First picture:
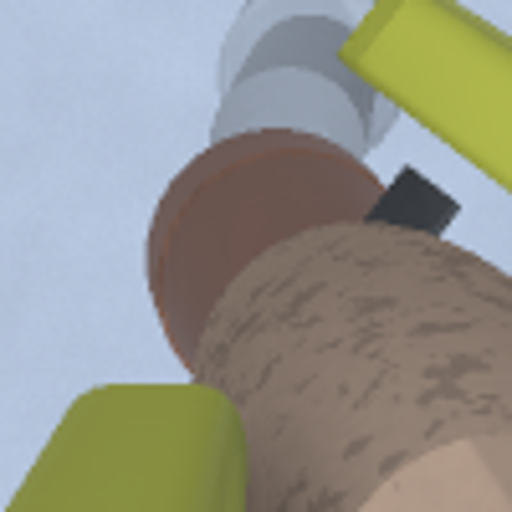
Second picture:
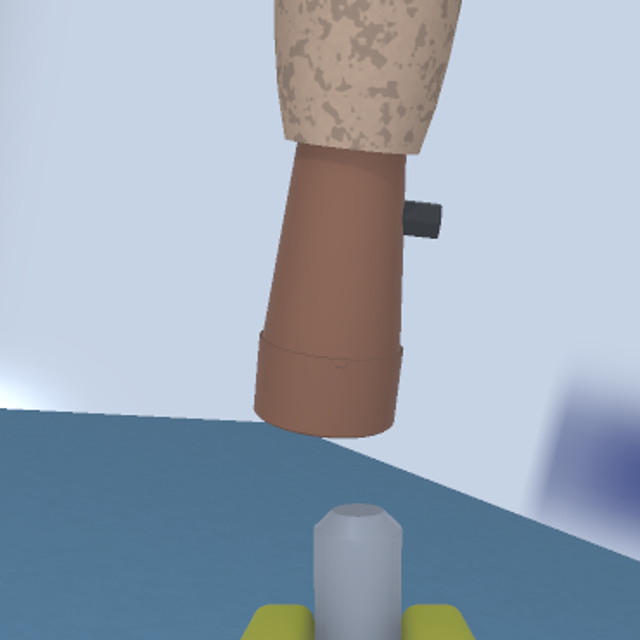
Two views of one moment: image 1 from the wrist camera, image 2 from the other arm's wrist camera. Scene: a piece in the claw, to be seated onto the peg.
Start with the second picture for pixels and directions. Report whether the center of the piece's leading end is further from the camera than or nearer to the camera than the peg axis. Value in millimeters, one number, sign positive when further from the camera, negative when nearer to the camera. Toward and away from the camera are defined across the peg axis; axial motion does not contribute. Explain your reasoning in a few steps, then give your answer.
Leading end at [323, 415], peg at [357, 510]
Gap along the axis ≈ 10.8 mm
Pushed straight on, it lands at [324, 516]
Its miss has a component of 6.1 px nearer to the camera
Scale that way ≈ 2.41 px/mm
Offset = 6.1 / 2.41 = 2.5 mm
Answer: -2.5
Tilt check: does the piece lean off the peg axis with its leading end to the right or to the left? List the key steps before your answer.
Leading end at [323, 415]
30 mm back along its center line: [355, 115]
If it were straight, that would be at [321, 115]
The difference has a component of 33.4 px to the right
At about 10.35 px/mm, that's 33.4 / 10.35 = 3.2 mm
Its back end leans asin(3.2 / 30) = 6° that way, so its leading end points to the left
Answer: left
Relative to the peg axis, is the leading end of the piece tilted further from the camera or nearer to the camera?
further
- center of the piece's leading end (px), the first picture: [273, 255]
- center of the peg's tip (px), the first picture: [285, 149]
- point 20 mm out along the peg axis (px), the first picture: [264, 207]
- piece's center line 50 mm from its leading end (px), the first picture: [421, 486]
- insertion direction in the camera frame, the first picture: [0.04, -0.04, 1.00]
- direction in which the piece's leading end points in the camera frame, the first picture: [-0.14, -0.04, 0.99]
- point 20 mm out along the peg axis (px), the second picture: [357, 325]
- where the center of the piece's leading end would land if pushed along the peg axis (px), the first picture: [283, 221]
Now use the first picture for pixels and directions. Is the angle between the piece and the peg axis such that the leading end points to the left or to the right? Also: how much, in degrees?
left, 10°
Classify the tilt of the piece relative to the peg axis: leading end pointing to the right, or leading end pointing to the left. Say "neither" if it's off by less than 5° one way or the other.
left
